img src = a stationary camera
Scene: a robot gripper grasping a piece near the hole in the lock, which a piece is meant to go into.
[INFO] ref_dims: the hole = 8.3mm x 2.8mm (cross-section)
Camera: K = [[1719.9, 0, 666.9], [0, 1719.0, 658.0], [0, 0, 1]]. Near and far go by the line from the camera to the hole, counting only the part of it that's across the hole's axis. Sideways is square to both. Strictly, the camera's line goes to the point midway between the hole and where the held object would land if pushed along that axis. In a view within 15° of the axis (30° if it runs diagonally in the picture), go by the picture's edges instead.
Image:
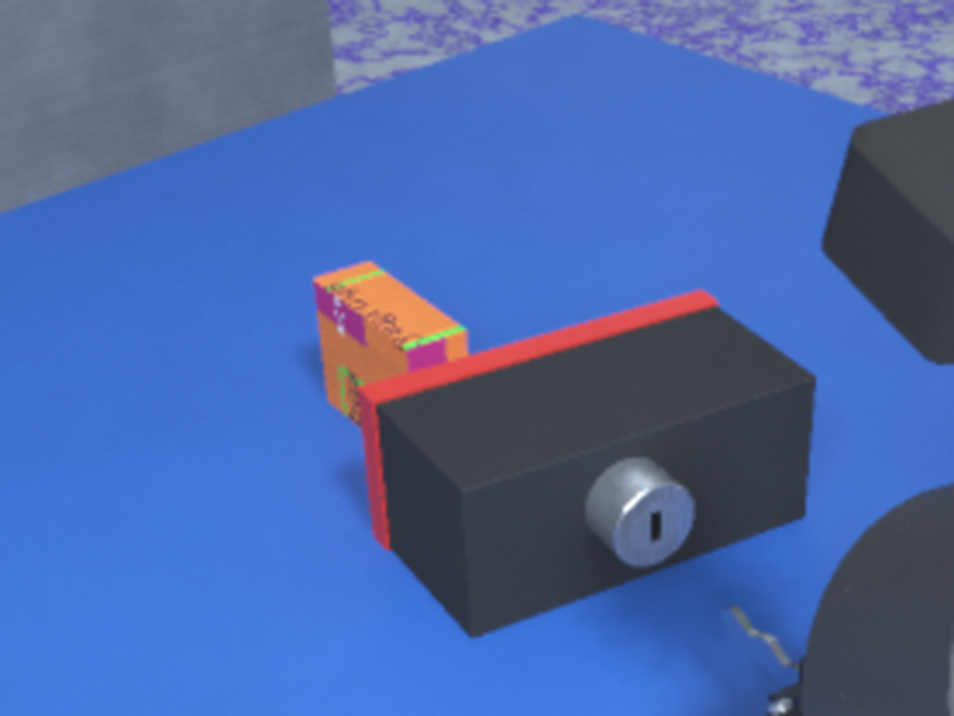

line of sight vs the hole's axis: 46.4 degrees
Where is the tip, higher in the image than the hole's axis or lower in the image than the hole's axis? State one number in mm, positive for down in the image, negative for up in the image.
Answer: 3.9
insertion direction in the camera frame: [-0.54, -0.53, 0.65]
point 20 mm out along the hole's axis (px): (702, 568)
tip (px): (725, 611)
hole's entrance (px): (655, 526)
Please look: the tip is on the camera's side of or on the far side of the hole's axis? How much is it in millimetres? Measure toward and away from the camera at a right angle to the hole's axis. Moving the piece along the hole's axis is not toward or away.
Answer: camera's side, 0.2 mm
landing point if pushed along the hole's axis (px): (644, 538)
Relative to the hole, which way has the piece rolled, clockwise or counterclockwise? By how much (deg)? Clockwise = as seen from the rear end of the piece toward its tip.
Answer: Unclear from this view: probably between 24.0 degrees clockwise and 12.0 degrees counterclockwise. I'd look again from closer, or from another side.
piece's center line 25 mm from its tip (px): (790, 671)
